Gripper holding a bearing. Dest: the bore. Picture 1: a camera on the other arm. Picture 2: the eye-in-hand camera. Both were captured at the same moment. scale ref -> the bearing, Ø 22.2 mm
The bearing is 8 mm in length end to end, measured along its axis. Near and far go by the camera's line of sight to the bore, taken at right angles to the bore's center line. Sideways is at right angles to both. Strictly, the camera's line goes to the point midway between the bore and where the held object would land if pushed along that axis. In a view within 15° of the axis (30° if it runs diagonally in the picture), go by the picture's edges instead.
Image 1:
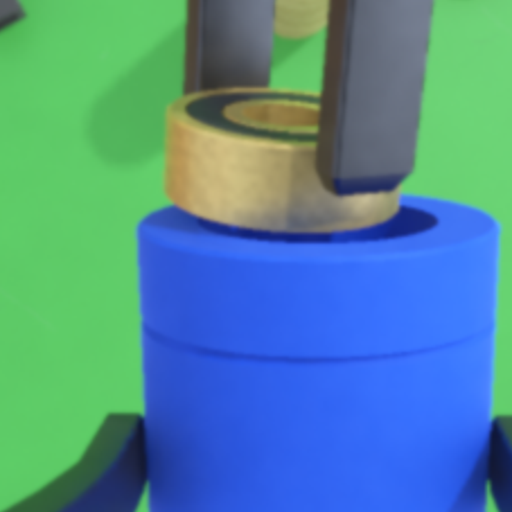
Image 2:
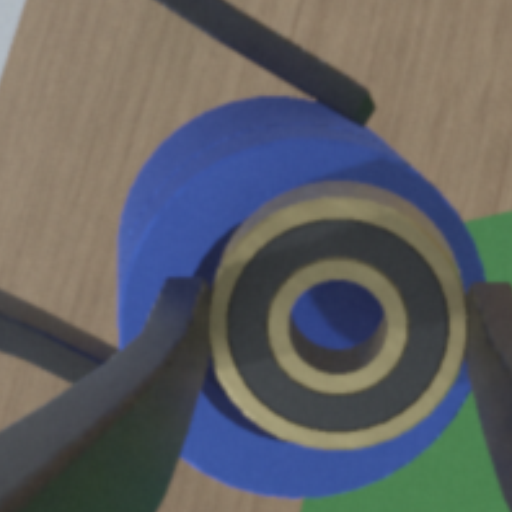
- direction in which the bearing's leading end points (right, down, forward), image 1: [-0.08, 0.90, 0.43]
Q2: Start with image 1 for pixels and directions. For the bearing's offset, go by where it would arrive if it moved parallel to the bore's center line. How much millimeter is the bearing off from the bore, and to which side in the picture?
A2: 3.4 mm to the left
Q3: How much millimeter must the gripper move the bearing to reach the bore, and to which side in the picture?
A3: 3.4 mm to the right
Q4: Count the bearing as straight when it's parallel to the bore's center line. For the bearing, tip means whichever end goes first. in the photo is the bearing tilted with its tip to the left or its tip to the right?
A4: left
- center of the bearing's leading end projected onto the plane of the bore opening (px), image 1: (281, 217)
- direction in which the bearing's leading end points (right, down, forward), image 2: [0.02, -0.24, 0.97]
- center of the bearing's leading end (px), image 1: (281, 194)
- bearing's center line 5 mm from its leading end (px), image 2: (337, 319)
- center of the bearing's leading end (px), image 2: (338, 303)
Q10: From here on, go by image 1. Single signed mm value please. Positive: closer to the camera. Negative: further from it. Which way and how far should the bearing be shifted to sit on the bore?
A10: 0.9
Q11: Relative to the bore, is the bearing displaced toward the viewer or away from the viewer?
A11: Away from the viewer
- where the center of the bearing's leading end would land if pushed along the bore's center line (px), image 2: (334, 297)
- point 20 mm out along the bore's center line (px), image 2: (338, 394)
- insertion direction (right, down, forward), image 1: [0.00, 0.95, 0.32]
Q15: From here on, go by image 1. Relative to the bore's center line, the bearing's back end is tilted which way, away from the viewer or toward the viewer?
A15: toward
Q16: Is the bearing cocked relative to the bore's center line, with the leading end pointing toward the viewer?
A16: no
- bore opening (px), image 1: (317, 219)
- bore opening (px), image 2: (307, 324)
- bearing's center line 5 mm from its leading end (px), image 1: (285, 142)
